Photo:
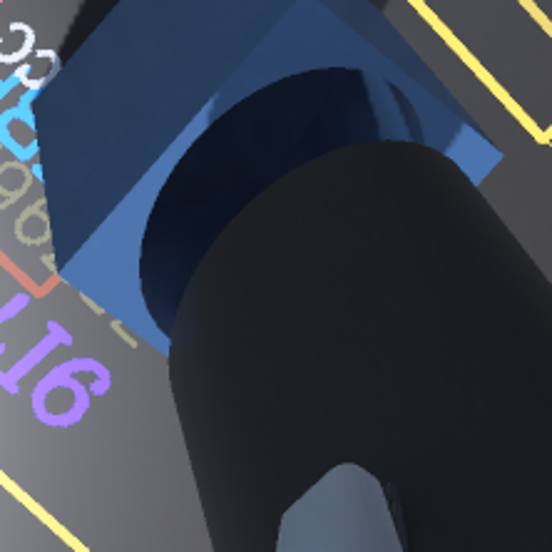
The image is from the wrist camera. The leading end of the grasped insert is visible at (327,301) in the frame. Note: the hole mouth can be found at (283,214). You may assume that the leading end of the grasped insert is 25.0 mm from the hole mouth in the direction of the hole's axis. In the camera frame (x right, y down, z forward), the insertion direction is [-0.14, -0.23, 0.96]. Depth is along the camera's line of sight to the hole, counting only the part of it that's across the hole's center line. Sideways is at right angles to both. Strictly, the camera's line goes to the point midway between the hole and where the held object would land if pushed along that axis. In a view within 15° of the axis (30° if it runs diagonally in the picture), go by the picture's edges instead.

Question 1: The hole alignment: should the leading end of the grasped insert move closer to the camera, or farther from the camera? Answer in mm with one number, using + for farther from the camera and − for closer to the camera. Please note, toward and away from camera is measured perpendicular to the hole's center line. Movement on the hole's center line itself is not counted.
0.2
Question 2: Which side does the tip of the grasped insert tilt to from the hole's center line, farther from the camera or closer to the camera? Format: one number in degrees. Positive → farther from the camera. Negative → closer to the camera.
0
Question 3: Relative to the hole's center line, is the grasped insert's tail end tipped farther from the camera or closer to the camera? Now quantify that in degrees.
0°
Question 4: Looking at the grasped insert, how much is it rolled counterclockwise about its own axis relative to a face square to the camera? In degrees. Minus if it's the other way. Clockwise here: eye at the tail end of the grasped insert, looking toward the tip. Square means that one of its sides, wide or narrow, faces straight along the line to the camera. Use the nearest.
24
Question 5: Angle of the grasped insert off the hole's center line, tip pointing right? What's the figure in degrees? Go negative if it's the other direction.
0
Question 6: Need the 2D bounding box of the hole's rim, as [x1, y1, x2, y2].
[139, 67, 425, 357]
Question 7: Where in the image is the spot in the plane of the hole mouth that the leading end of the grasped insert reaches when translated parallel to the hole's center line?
(284,212)
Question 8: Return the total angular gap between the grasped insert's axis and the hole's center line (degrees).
0°
